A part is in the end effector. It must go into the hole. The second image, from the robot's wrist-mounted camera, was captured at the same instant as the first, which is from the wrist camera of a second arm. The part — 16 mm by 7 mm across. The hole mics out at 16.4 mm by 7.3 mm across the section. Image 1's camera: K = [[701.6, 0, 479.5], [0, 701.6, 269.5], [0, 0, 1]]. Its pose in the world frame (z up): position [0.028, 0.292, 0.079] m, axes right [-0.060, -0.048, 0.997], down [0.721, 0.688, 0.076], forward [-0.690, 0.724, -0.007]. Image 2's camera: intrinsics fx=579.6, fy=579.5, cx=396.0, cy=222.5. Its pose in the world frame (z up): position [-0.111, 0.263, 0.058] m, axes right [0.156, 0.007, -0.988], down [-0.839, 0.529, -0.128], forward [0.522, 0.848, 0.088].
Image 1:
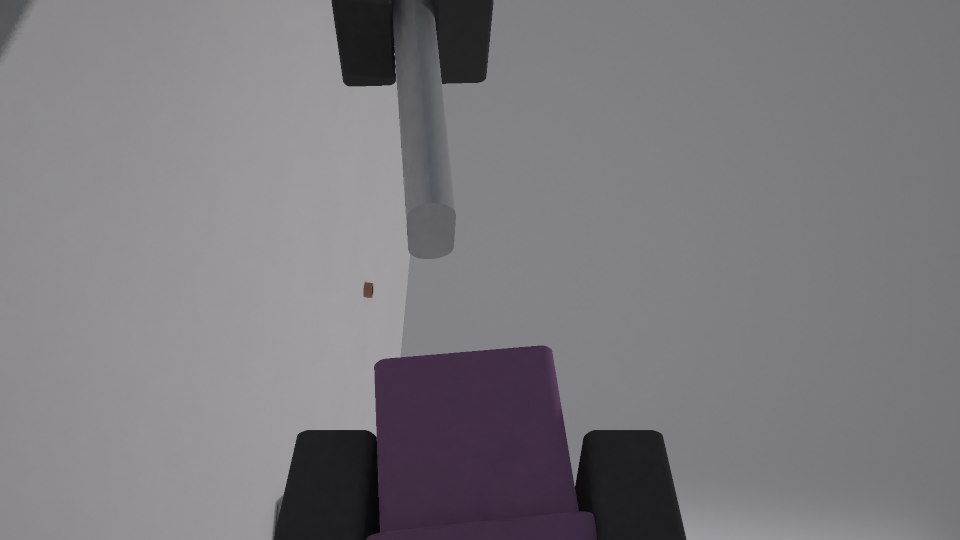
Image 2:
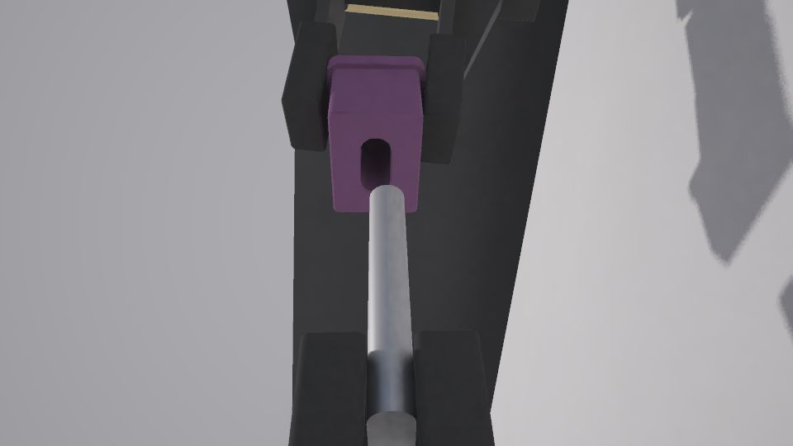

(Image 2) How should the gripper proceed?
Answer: Shift the part 2.6 mm to the left and 5.4 mm away from the viewer. Then guide it straight in.

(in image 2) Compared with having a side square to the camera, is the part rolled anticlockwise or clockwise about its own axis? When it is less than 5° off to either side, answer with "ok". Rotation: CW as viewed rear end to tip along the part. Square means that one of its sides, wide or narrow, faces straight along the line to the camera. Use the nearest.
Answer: ok
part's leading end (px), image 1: (431, 233)
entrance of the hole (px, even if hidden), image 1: (462, 393)
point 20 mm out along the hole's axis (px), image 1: (449, 267)
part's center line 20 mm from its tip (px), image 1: (421, 126)
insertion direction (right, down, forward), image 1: [0.11, 0.87, -0.48]
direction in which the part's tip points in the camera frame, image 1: [0.11, 0.88, -0.46]
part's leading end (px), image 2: (387, 215)
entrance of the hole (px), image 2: (375, 166)
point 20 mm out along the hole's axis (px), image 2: (375, 223)
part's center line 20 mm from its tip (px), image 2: (388, 287)
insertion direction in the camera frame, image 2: [-0.02, -0.69, 0.72]
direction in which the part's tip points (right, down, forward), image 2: [-0.03, -0.67, 0.74]
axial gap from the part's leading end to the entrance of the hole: 23.1 mm
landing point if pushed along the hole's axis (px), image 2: (386, 148)
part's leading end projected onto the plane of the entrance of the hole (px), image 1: (443, 381)
